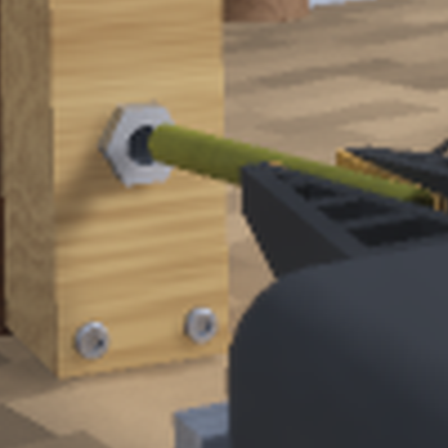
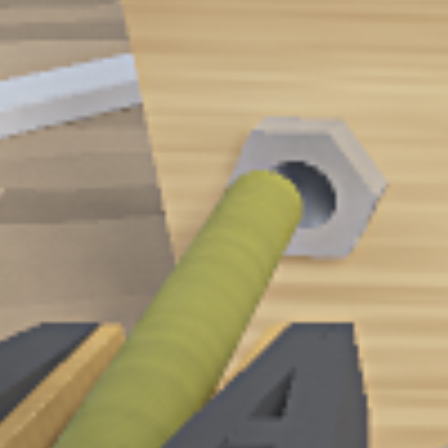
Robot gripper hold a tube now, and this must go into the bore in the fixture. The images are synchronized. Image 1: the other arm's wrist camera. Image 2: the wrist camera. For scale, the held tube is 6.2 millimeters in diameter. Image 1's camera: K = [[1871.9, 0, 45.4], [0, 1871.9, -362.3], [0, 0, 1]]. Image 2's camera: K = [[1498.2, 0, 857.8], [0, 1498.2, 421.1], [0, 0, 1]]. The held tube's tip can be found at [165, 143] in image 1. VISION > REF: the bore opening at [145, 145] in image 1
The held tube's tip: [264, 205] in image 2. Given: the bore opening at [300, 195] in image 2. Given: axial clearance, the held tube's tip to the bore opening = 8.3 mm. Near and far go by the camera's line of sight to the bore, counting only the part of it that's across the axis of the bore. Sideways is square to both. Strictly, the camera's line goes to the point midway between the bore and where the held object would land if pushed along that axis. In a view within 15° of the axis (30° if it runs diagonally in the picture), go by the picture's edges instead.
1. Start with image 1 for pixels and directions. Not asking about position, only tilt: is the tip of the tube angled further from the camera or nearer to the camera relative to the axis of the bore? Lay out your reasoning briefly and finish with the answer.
Tip at [165, 143]
20 mm back along its center line: [238, 163]
If it were straight, that would be at [219, 174]
The difference has a component of 13.5 px further from the camera
At about 6.12 px/mm, that's 13.5 / 6.12 = 2.2 mm
Its back end leans asin(2.2 / 20) = 6° that way, so its tip points nearer to the camera
Answer: Nearer
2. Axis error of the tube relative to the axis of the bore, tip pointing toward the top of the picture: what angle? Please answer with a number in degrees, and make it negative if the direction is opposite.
-8
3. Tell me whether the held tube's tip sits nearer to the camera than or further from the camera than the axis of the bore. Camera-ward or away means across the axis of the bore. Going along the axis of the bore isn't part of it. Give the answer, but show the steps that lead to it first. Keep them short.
Image 1: tip at [165, 143], bore at [145, 145]
Image 2: tip at [264, 205], bore at [300, 195]
Let g be the gap along the axis, d the offset away from image 1's camera, and s the offset downward in image 1
s ≈ -1.8 mm
In image 1 it looks 2.5 mm out along the axis: 0.44 g + 0.9 d + 0.01 s = 2.5
In image 2 it looks 2.6 mm out along the axis: 0.48 g - 0.18 d + 0.86 s = 2.6
Solving: g = 8.2 mm, d = -1.2 mm
Answer: Nearer
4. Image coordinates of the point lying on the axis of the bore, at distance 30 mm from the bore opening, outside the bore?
[224, 191]
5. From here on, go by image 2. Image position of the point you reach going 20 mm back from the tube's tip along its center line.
[214, 290]
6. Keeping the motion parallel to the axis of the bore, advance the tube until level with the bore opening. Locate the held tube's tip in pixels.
[296, 172]
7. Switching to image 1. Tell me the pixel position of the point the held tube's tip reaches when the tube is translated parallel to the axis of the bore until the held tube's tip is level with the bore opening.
[145, 132]
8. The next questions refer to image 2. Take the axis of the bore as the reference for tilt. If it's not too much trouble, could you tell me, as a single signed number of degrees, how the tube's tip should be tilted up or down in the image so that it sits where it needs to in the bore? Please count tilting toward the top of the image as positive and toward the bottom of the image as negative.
+3°
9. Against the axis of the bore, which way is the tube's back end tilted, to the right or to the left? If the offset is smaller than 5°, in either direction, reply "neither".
Right
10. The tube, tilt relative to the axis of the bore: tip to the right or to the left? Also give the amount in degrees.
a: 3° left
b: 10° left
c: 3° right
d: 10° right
b
